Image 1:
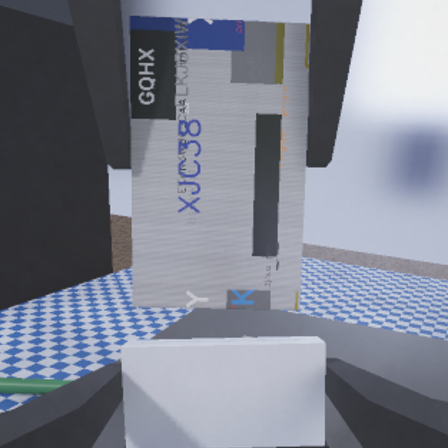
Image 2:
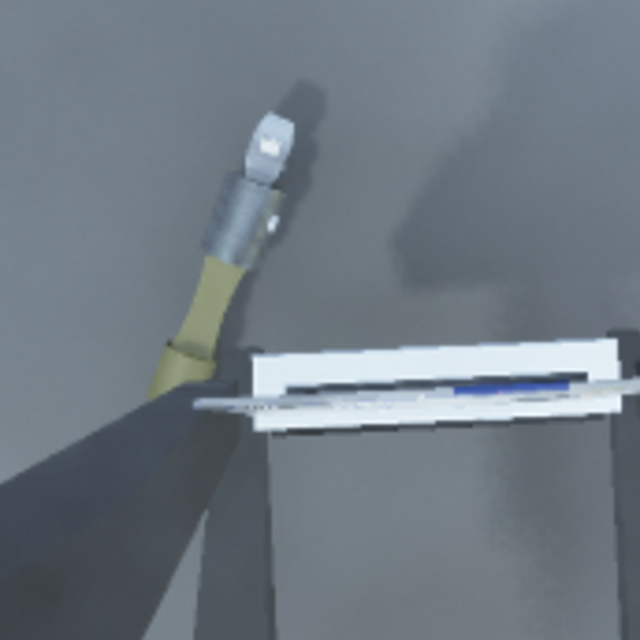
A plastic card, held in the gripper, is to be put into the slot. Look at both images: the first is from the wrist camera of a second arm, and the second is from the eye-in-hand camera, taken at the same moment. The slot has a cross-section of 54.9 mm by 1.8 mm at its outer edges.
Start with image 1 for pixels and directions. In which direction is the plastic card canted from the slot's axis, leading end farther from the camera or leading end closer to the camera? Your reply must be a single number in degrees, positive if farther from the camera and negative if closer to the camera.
0
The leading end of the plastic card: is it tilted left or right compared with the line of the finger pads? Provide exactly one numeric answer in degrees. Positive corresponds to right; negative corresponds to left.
-2
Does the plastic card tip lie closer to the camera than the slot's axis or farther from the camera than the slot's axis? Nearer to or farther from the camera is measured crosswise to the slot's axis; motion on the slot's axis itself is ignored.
closer
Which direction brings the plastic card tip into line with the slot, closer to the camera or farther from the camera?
farther
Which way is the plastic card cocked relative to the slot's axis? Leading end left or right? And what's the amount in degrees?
left, 2°
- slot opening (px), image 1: (223,340)
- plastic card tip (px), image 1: (216,308)
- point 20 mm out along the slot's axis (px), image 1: (222,280)
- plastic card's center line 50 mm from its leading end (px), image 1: (219,146)
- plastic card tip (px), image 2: (426,405)
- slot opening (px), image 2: (437,383)
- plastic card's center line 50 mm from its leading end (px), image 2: (438,399)
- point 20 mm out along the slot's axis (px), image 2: (437,378)
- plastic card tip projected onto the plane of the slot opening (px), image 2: (427,406)
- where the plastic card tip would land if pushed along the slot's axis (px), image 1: (217,342)
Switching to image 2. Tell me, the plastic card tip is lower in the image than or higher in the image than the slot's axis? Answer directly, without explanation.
lower
